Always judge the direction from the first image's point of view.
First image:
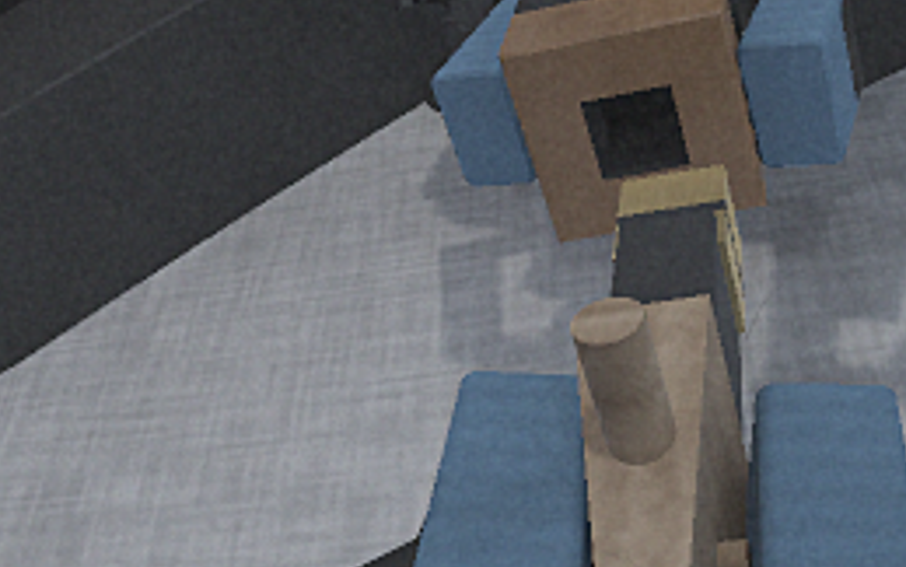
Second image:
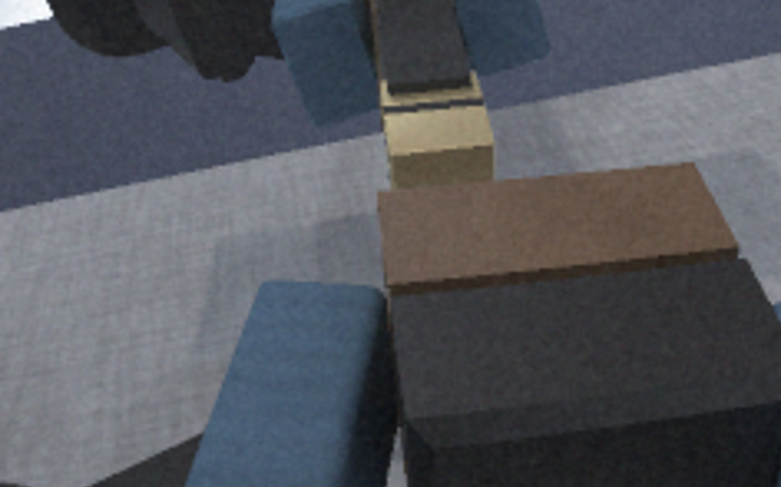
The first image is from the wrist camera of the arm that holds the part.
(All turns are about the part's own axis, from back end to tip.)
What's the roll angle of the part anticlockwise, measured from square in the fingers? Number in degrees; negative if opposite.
13

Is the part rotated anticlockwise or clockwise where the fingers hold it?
Anticlockwise

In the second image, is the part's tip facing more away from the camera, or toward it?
Toward
